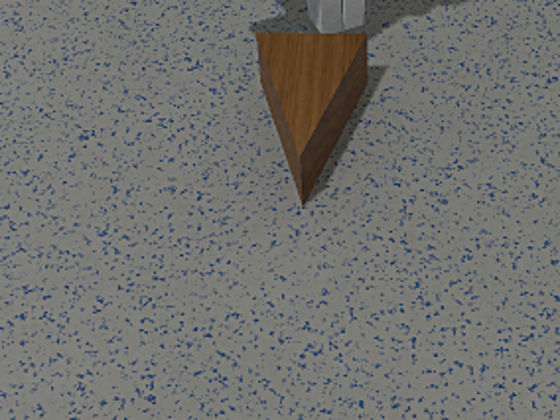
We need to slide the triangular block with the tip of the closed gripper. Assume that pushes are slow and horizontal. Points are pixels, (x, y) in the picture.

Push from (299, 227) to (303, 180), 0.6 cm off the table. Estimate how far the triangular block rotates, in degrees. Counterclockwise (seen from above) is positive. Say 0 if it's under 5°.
0
